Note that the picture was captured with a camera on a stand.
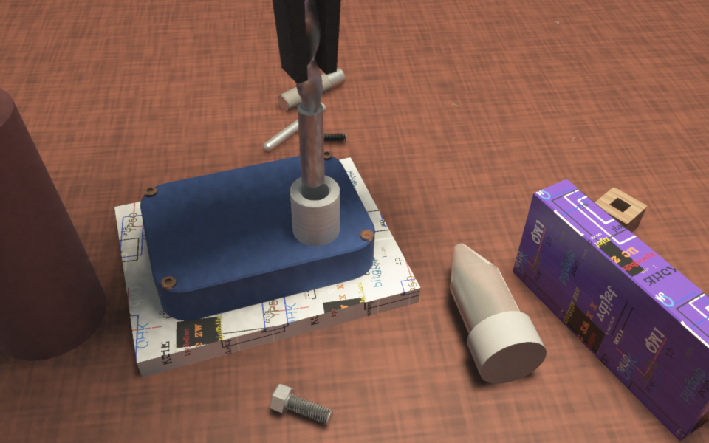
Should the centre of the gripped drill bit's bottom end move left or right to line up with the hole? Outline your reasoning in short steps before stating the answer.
Leading end at [313, 181], hole at [314, 189]
Gap along the axis ≈ 3.0 mm
Pushed straight in, it lands at [313, 187]
Its miss has a component of 1.6 px left
Scale that way ≈ 2.52 px/mm
Offset = 1.6 / 2.52 = 0.6 mm
So: right
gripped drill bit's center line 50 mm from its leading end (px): [308, 71]
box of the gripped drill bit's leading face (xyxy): [303, 175, 322, 187]
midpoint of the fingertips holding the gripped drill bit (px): [309, 69]
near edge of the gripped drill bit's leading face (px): [313, 187]
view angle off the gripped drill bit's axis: 49°
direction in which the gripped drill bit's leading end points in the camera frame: [-0.01, 0.71, 0.70]
